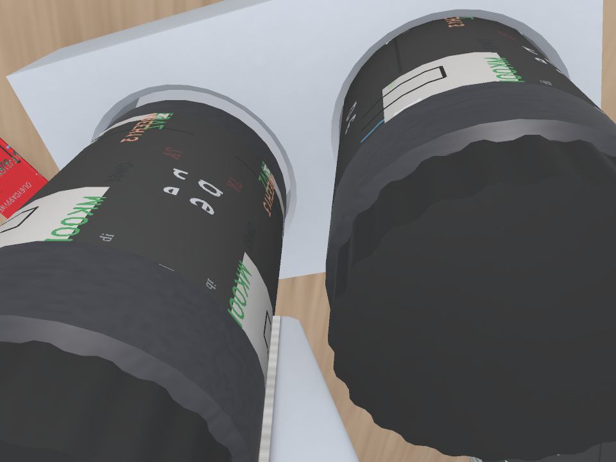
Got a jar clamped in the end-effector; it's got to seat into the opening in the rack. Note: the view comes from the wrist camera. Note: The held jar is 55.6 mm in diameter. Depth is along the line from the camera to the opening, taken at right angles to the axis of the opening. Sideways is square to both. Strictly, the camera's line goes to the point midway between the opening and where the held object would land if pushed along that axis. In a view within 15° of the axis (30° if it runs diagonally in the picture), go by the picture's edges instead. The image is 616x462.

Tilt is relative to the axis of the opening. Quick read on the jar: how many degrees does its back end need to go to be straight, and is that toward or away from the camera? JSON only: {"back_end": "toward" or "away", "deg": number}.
{"back_end": "away", "deg": 5.5}
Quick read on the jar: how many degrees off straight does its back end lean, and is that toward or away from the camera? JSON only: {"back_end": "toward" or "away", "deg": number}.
{"back_end": "toward", "deg": 5.5}
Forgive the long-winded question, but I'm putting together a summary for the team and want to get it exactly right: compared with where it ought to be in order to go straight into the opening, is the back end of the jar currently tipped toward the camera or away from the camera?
Toward
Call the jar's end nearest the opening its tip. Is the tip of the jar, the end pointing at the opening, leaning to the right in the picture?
No
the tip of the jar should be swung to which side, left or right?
right
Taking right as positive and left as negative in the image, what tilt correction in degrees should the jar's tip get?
2.0°
